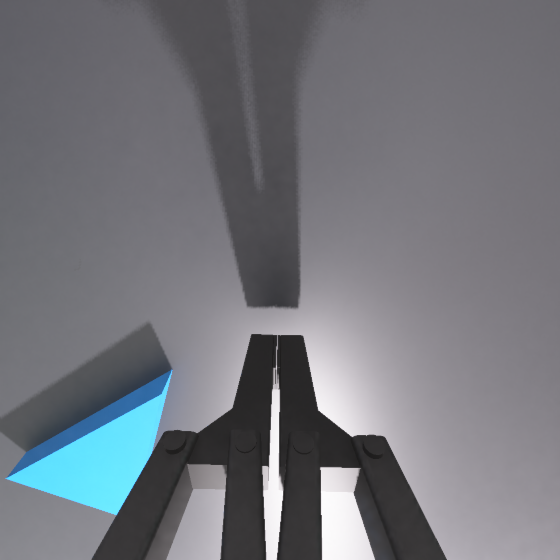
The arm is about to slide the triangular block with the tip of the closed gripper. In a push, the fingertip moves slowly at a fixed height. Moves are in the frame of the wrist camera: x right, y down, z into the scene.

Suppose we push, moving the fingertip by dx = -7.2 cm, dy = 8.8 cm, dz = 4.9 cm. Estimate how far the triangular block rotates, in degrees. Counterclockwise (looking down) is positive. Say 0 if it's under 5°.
-9

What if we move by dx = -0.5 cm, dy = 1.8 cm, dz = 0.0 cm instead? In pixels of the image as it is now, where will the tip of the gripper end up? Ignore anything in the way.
[261, 396]

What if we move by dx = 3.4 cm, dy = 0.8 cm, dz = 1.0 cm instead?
[368, 359]

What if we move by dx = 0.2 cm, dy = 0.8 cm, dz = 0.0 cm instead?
[281, 368]

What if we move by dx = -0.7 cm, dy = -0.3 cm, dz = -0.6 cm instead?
[254, 340]
